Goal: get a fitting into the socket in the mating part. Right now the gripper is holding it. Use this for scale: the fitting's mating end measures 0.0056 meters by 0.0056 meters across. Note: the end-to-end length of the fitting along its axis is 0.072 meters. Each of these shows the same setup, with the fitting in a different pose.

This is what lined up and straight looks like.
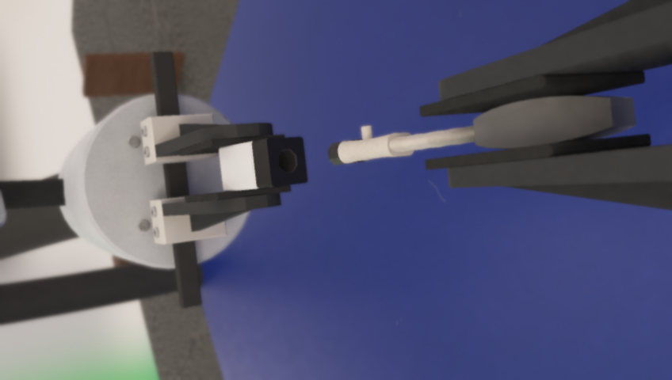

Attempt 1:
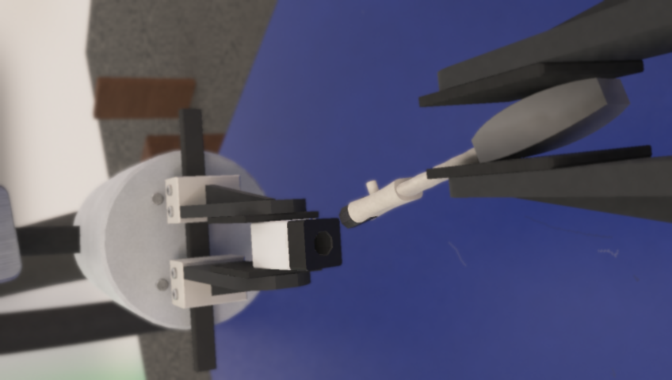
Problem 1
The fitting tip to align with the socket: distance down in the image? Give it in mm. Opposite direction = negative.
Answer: 6
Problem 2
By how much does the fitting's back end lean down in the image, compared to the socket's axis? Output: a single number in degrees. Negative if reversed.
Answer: -16
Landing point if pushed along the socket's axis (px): (318, 219)
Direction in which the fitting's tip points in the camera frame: [-0.64, 0.33, 0.70]
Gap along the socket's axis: 11 mm

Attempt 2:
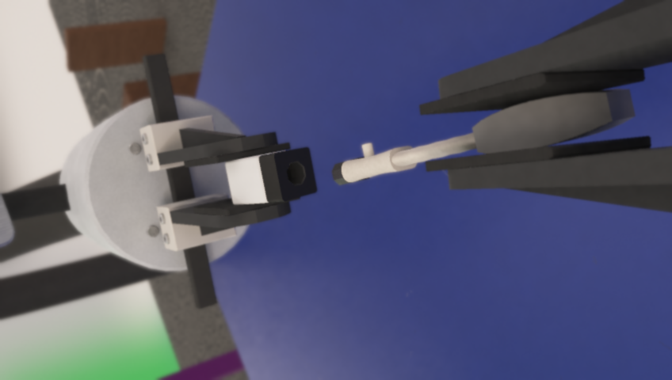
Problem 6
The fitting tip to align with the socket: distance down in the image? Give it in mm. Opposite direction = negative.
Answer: -2
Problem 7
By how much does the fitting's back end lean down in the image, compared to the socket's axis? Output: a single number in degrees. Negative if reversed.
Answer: -5
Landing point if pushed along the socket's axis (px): (295, 179)
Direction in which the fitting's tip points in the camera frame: [-0.67, 0.14, 0.73]
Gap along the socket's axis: 17 mm
